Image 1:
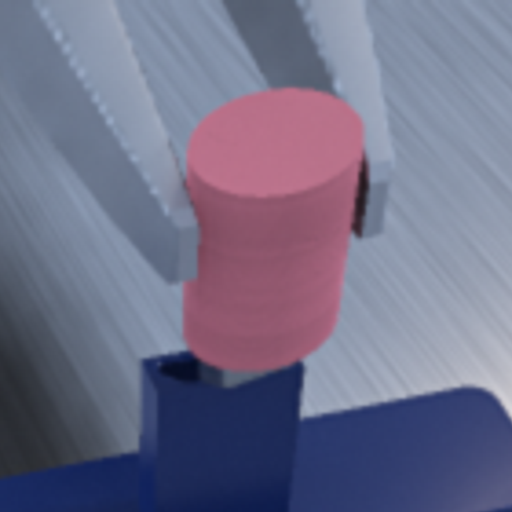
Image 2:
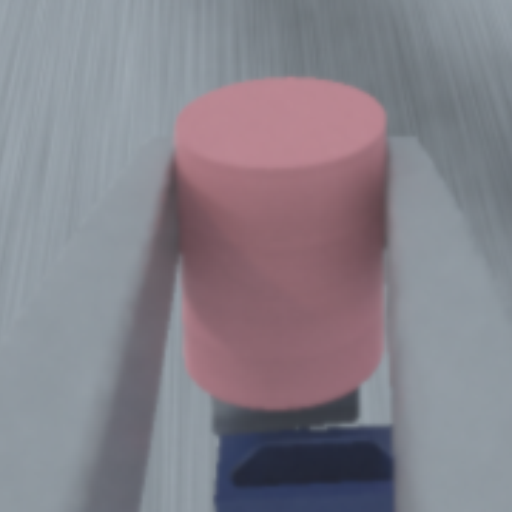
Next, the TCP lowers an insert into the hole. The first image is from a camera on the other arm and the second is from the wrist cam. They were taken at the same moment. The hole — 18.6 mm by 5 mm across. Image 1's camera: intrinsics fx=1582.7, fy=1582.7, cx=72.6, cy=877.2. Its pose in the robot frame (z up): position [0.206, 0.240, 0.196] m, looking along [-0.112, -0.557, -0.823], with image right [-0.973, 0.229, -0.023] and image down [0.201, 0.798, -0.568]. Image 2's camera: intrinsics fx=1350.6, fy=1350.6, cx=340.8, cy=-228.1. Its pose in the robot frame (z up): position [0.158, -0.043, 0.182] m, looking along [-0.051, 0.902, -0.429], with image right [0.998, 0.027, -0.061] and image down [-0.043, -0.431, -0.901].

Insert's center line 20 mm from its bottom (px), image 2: (283, 269)
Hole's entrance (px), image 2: (316, 461)
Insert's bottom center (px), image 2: (285, 420)
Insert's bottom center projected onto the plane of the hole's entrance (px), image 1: (255, 377)
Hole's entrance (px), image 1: (222, 363)
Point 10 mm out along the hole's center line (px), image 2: (310, 397)
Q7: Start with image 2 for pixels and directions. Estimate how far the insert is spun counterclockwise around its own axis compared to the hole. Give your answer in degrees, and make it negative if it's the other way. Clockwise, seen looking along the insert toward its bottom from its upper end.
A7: 7
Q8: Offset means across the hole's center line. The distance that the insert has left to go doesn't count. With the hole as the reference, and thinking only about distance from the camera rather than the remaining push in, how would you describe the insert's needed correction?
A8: Closer to the camera
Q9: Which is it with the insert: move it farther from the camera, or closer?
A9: Move it closer to the camera, 4.7 mm.
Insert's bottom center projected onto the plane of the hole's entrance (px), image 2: (286, 428)
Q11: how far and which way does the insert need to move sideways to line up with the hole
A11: 2.9 mm right
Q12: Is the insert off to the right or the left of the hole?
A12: It's off to the left.
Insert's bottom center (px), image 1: (256, 369)
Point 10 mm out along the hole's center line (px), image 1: (226, 302)
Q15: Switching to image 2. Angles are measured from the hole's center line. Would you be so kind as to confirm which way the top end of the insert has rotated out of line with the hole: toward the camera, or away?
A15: Away
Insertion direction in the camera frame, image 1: [0.02, 0.57, 0.82]
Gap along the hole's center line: 1.3 mm
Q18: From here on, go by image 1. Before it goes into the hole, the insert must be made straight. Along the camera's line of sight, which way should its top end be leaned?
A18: Away from the camera
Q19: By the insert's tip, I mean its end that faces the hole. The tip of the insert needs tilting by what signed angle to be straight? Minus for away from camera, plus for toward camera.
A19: +9°
